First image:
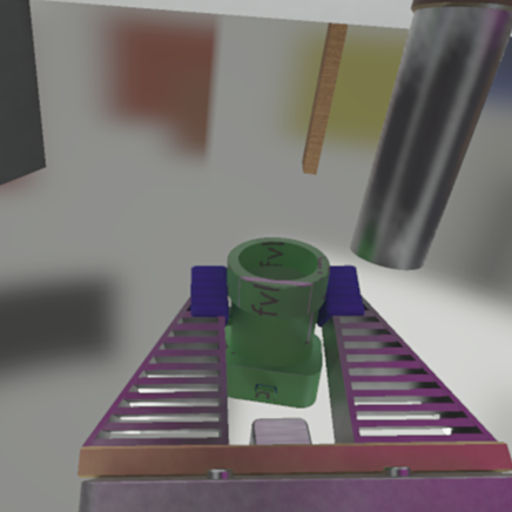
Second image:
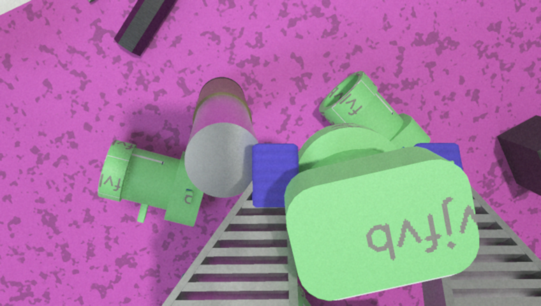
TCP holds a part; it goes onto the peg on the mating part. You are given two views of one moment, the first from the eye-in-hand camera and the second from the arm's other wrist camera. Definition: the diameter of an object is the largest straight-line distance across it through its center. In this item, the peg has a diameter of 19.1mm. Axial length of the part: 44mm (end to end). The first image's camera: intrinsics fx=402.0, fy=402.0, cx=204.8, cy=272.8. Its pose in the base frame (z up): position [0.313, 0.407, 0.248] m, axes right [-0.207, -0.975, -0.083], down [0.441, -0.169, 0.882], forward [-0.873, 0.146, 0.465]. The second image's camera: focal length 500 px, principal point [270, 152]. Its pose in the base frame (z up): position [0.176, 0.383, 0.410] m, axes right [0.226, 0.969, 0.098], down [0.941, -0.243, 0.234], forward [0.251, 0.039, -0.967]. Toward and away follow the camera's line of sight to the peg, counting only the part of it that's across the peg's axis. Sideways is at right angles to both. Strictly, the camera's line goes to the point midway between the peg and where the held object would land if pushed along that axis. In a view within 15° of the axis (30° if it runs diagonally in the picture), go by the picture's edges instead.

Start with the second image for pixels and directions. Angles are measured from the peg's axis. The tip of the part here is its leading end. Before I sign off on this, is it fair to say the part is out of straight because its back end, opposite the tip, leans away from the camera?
No
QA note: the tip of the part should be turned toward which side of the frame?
Left
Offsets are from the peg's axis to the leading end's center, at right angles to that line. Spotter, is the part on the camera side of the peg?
No
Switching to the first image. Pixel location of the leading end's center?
[277, 259]
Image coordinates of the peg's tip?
[386, 254]
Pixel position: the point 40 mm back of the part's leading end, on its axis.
[268, 370]
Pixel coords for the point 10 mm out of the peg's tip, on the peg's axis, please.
[375, 286]
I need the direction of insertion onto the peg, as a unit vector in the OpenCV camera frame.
[0.08, -0.88, -0.46]
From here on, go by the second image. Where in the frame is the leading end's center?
[345, 175]
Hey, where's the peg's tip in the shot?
[223, 160]
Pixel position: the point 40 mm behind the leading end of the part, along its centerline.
[378, 225]
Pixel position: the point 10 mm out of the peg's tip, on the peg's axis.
[224, 171]
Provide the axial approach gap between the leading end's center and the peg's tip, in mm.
1.9 mm
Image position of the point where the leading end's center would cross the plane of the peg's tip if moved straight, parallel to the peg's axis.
[343, 173]
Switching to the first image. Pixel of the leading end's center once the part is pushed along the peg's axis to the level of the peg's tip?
[279, 252]
